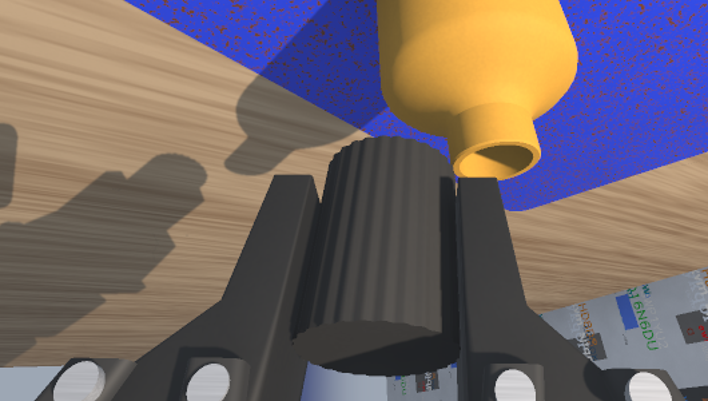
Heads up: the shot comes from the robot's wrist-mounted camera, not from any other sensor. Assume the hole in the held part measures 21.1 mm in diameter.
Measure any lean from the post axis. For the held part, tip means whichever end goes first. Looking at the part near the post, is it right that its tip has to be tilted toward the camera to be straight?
Yes

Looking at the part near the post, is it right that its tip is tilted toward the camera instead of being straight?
No

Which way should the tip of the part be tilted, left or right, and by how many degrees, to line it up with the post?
Left, 5 degrees

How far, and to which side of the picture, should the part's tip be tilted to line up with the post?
5° to the left

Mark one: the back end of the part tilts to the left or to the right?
left

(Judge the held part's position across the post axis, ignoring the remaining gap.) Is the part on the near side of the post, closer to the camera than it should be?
Yes

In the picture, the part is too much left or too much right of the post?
Too much left
